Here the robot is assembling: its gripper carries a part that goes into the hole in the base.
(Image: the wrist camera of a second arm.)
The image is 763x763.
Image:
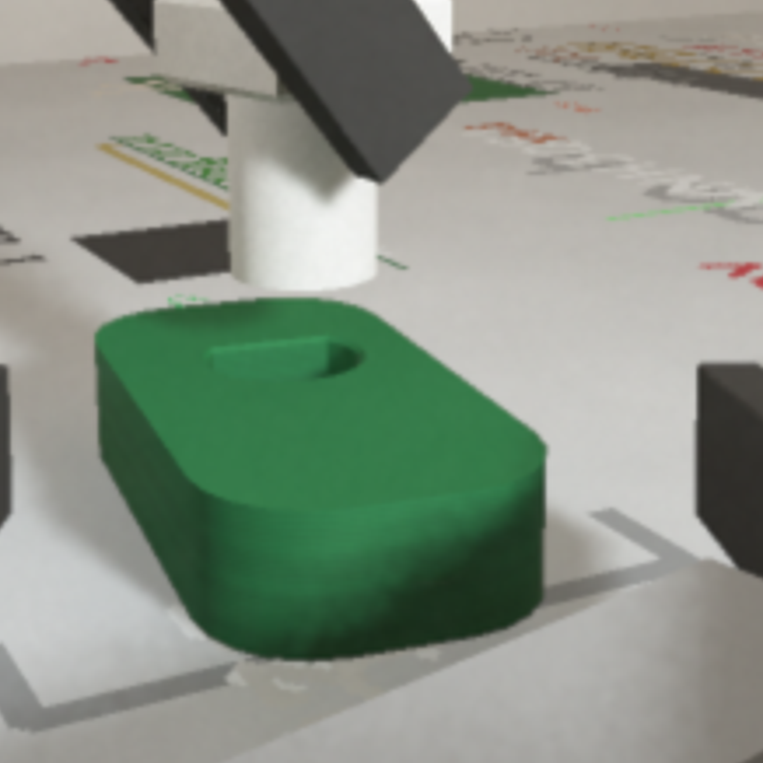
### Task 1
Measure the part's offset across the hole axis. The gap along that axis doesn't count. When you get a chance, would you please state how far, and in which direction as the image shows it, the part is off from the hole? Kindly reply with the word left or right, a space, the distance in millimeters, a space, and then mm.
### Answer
right 2.2 mm

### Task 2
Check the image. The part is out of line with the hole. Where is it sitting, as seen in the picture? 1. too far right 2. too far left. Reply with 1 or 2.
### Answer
1
